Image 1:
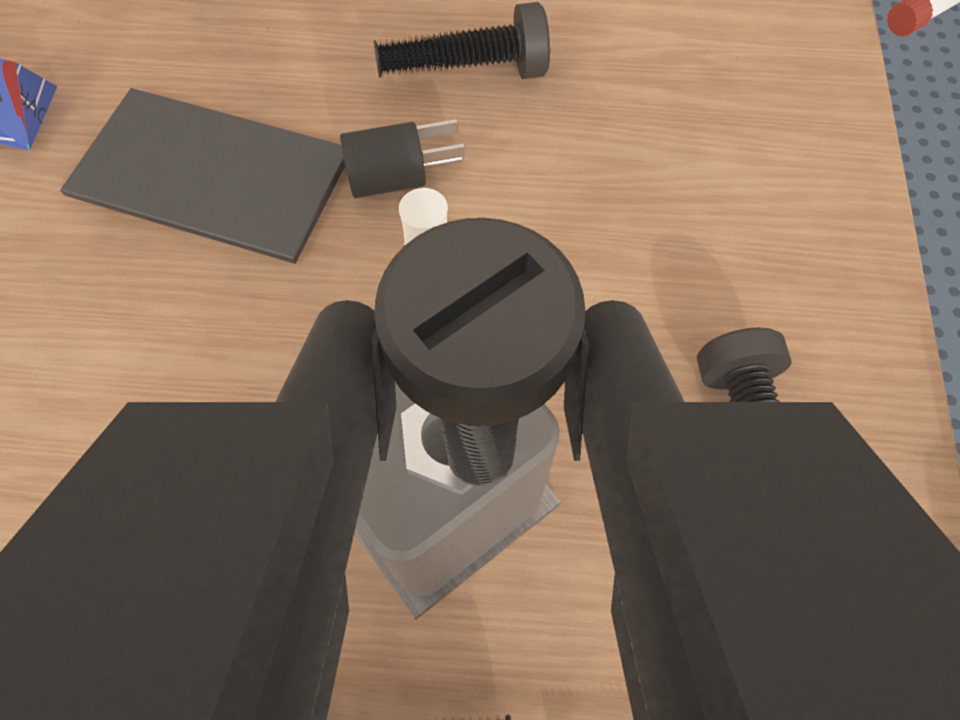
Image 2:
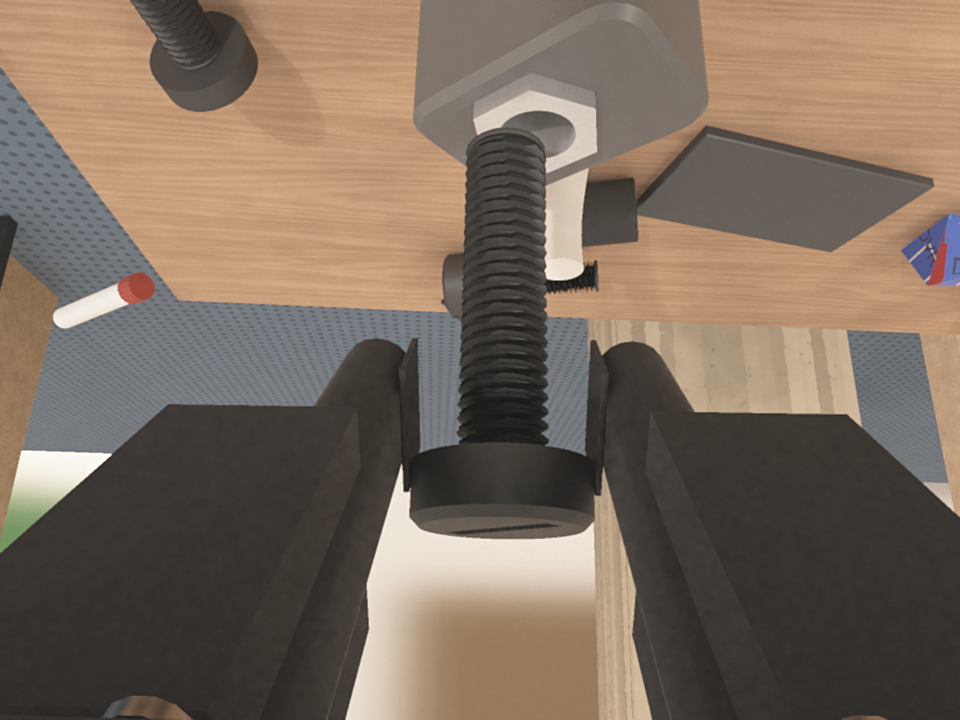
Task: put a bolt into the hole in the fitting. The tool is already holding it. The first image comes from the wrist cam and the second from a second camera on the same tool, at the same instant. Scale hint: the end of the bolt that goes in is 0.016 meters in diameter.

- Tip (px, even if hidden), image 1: x=479, y=454
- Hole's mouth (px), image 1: x=453, y=434
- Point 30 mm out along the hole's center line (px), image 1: x=449, y=388
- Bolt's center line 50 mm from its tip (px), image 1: x=479, y=366
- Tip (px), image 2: x=506, y=150
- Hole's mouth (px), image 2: x=536, y=136
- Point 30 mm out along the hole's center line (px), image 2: x=537, y=262
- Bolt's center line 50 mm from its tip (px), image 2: x=503, y=392
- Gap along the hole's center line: 9.6 mm
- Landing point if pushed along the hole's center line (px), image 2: x=506, y=110
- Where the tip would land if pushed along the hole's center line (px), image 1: x=479, y=465
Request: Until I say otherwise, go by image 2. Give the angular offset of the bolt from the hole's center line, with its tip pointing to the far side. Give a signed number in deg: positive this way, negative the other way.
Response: 0
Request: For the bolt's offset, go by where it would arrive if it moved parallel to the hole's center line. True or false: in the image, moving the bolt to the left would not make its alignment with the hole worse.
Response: False
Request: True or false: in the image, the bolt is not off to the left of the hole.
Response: False
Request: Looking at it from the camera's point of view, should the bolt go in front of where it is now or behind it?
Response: behind
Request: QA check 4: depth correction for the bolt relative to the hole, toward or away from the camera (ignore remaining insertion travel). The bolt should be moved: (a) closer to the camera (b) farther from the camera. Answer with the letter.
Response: b
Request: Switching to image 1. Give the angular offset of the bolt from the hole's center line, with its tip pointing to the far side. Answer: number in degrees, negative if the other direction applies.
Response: 0
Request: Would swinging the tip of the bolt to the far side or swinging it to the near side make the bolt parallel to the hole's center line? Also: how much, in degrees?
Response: 0°
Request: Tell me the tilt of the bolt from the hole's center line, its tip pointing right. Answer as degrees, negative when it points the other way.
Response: 0
